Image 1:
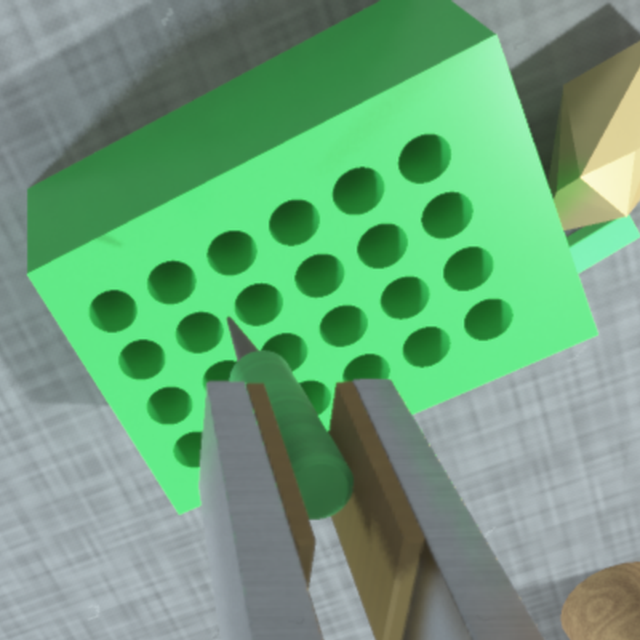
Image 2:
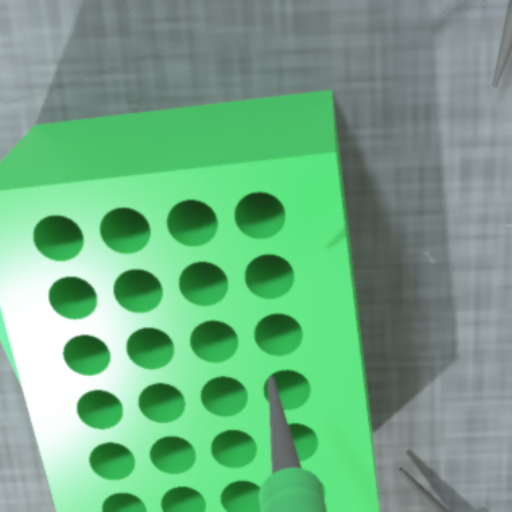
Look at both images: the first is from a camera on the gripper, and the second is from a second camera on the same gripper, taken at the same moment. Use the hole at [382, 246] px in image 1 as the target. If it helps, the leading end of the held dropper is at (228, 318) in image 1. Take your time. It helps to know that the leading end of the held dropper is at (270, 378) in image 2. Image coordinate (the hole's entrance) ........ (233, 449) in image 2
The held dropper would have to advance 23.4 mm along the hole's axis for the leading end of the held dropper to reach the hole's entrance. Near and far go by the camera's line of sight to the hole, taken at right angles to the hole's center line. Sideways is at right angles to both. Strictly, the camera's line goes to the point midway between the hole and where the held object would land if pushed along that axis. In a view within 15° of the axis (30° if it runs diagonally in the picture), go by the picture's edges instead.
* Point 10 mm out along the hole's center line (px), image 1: (396, 268)
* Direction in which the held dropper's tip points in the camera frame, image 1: [-0.02, -0.39, 0.92]
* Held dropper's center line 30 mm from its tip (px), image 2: (291, 497)
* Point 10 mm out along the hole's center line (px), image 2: (229, 479)
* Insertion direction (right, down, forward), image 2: [0.00, -0.36, 0.93]
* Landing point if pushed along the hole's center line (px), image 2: (275, 315)
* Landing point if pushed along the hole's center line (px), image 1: (211, 262)
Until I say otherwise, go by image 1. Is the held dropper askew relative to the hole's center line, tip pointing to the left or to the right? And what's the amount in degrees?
Left, 5°
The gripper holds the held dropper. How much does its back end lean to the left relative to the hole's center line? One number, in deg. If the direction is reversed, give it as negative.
-5
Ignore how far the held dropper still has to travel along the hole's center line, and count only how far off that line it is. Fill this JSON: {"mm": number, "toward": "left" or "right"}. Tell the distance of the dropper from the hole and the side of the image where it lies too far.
{"mm": 31.4, "toward": "left"}
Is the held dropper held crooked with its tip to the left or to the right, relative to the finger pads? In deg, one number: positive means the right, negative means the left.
-1
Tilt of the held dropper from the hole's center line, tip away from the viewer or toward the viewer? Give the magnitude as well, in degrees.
Away, 8°
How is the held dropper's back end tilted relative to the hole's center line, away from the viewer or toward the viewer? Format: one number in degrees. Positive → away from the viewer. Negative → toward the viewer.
-8
